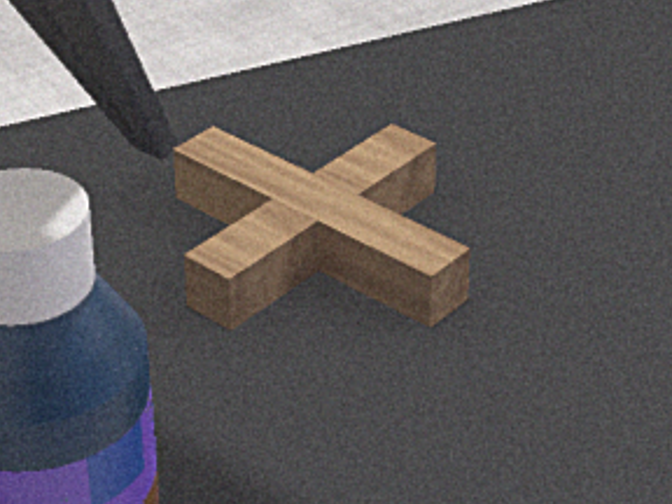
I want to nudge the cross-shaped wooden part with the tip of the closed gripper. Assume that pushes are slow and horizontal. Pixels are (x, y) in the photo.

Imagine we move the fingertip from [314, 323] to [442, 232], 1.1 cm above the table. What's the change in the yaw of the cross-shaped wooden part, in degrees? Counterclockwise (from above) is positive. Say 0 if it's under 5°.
28
